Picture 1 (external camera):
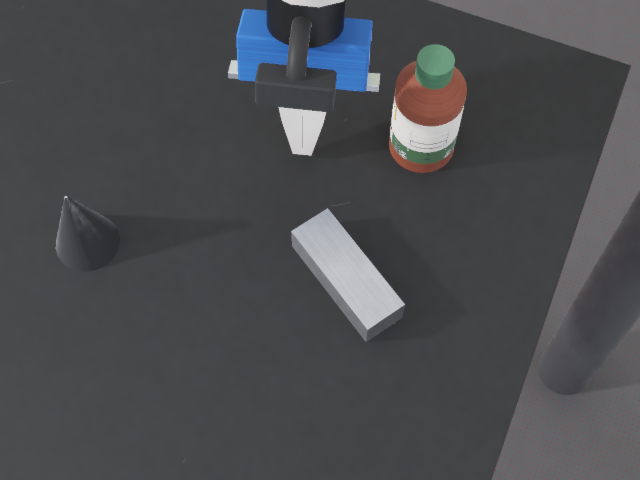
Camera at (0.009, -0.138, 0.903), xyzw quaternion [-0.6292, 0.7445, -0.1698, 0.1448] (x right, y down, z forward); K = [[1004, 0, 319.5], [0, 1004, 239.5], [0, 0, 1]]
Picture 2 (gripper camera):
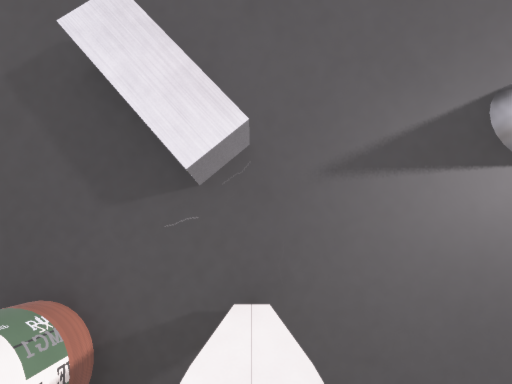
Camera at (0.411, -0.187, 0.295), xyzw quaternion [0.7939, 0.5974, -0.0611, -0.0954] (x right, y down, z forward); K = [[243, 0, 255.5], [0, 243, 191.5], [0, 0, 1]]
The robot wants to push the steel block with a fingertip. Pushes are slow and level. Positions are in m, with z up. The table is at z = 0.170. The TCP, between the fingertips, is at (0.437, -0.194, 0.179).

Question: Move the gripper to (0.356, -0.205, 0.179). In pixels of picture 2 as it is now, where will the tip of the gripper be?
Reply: (187, 151)

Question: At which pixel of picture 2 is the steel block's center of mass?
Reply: (159, 86)

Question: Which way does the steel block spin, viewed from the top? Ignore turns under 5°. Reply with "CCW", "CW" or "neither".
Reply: neither
